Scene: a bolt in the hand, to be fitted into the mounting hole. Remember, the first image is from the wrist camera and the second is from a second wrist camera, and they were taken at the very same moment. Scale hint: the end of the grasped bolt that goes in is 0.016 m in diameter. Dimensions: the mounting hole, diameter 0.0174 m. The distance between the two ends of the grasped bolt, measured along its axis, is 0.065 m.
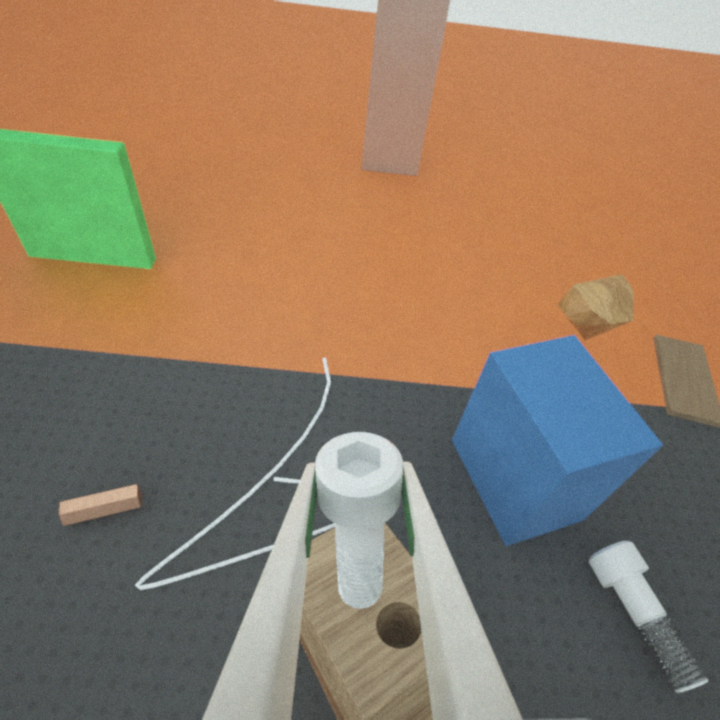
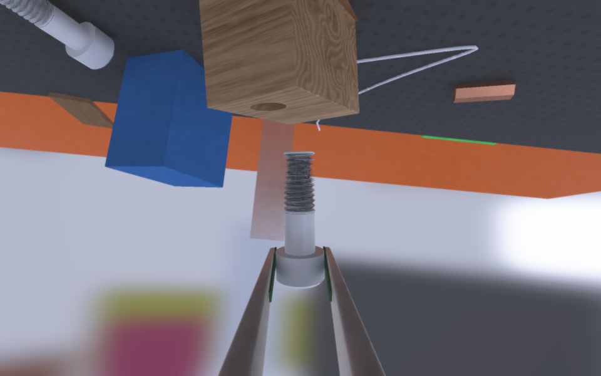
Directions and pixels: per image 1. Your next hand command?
Tilt the bolt's back end 3° to the left, pivoting on its leading end. Shift the bolt 0.0133 m to the right and 0.0029 m nearer to the camera. Then push it straight in.
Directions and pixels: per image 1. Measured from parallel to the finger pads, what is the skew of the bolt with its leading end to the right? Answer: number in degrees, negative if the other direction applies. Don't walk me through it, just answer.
0
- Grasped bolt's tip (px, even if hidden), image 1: [360, 587]
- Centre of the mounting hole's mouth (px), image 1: [398, 624]
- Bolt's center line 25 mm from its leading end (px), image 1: [359, 545]
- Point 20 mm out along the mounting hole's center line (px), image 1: [398, 596]
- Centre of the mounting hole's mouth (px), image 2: [268, 107]
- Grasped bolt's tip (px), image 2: [298, 151]
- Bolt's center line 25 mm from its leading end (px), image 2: [299, 202]
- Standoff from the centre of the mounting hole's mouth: 0.0219 m
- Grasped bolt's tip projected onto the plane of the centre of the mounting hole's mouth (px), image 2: [296, 106]
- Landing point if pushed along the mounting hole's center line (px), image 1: [363, 618]
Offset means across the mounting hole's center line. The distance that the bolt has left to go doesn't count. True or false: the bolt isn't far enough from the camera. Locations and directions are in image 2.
False
